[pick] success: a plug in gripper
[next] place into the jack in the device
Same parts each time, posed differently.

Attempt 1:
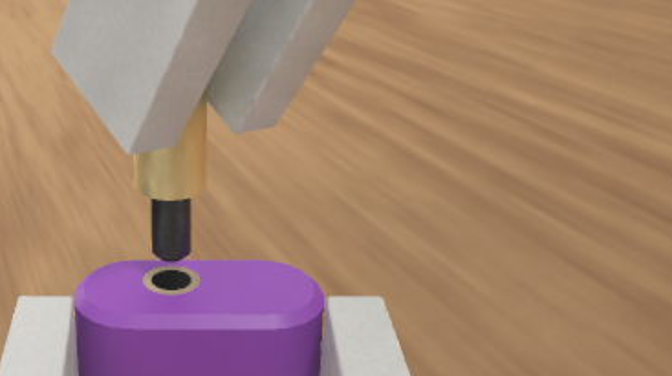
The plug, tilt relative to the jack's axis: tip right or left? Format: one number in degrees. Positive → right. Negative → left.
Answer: 0.2
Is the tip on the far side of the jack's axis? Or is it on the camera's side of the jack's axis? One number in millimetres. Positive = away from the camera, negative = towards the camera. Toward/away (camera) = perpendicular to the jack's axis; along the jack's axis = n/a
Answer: 0.0
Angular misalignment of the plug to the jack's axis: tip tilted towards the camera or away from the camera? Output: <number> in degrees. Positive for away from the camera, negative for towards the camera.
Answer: 0.7
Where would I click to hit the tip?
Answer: [171, 255]
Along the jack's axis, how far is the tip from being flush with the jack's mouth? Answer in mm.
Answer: 4.0 mm

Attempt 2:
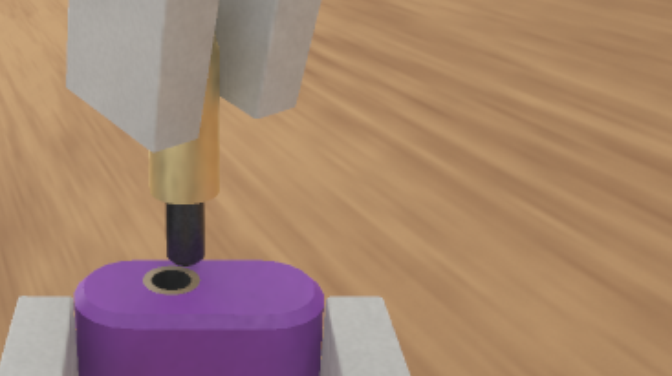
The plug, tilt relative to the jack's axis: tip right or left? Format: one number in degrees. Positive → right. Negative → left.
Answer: 0.8
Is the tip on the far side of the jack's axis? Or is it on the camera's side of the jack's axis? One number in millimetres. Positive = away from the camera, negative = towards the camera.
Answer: 3.3
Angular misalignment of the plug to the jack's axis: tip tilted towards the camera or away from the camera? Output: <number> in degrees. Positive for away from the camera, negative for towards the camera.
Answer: -1.4
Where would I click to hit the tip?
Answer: [185, 259]
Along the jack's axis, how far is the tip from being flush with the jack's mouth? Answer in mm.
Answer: 1.5 mm

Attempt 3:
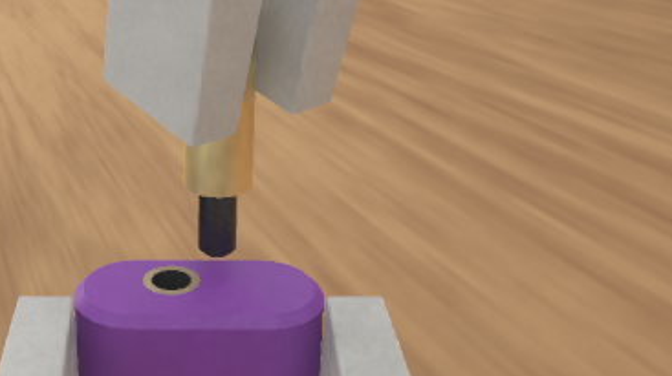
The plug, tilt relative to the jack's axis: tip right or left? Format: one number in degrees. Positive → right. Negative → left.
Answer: 0.0
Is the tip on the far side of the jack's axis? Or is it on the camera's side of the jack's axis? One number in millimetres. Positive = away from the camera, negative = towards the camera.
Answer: 5.6
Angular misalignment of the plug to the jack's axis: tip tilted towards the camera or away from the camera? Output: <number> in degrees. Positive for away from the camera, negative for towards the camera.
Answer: 0.0
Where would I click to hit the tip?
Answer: [217, 251]
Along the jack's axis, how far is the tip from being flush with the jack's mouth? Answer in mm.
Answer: 1.6 mm

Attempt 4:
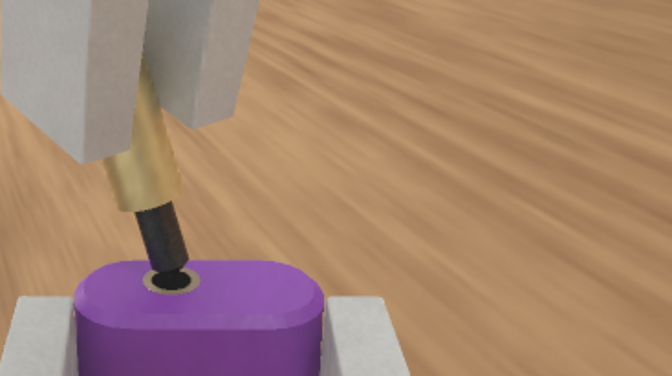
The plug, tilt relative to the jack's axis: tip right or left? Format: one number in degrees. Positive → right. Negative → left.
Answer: 15.3
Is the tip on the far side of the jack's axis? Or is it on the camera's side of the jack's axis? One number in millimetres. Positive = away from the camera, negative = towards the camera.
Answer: 0.1
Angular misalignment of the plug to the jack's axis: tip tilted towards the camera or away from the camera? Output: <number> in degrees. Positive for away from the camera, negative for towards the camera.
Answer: -6.3
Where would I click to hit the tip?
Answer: [171, 267]
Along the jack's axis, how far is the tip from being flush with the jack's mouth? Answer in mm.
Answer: 2.0 mm

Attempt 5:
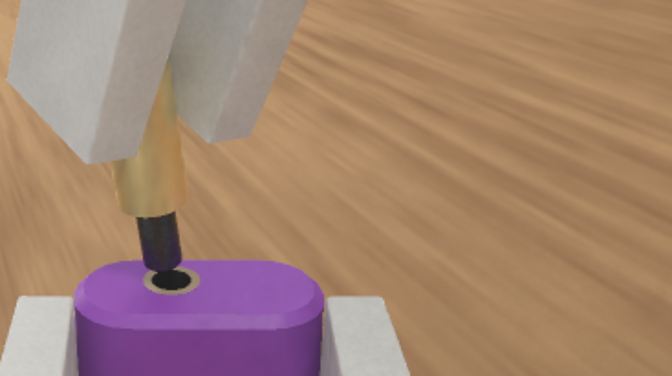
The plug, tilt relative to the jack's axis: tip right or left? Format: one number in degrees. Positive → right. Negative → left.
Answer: 7.1
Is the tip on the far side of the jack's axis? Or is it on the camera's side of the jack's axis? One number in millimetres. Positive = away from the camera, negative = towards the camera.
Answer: -0.3
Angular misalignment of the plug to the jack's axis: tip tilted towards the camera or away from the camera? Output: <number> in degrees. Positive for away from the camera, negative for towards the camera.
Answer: 5.2
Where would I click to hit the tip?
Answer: [163, 264]
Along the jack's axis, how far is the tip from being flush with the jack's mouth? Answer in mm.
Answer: 2.7 mm

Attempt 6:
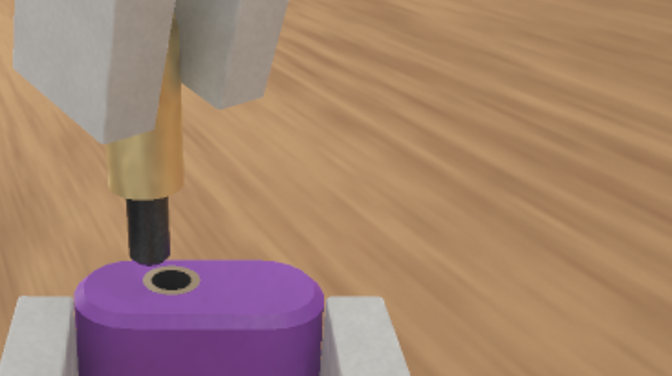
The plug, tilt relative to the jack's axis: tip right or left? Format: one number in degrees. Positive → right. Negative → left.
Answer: 1.7
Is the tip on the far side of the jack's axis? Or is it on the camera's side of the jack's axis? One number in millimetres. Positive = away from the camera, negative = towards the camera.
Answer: -7.5
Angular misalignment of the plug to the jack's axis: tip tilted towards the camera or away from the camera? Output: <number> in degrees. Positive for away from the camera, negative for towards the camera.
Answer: -0.3
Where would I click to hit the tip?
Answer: [150, 259]
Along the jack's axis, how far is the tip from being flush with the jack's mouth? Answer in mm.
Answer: 7.6 mm

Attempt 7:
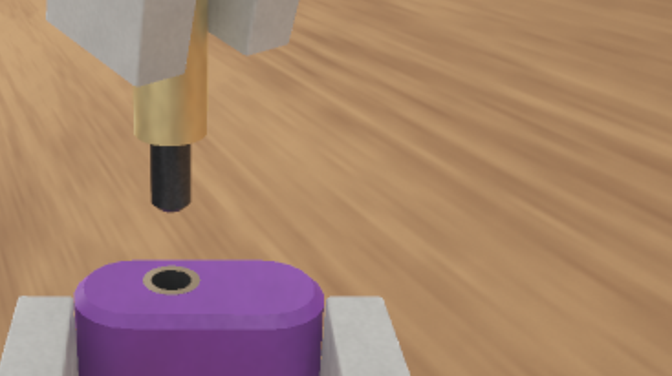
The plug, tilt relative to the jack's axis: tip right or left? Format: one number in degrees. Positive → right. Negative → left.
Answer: 0.0
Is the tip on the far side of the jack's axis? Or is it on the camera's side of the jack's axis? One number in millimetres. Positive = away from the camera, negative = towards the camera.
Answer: 0.0
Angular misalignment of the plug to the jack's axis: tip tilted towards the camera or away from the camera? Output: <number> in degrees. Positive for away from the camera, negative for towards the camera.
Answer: 0.0
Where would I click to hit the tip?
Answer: [170, 206]
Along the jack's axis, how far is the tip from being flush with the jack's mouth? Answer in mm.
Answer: 11.7 mm

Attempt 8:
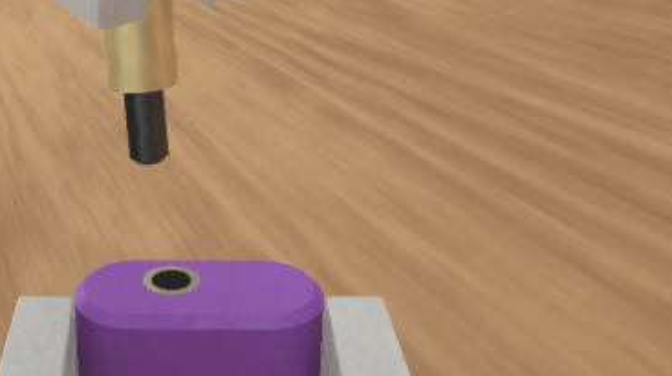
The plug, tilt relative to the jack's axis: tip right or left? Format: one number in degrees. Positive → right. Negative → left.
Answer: 4.1
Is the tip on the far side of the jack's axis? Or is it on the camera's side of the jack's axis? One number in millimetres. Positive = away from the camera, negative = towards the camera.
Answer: 3.8
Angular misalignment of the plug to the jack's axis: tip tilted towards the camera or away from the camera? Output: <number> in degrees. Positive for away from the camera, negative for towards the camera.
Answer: -5.1
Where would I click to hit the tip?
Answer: [149, 160]
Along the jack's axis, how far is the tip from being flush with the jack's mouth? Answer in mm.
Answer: 16.9 mm
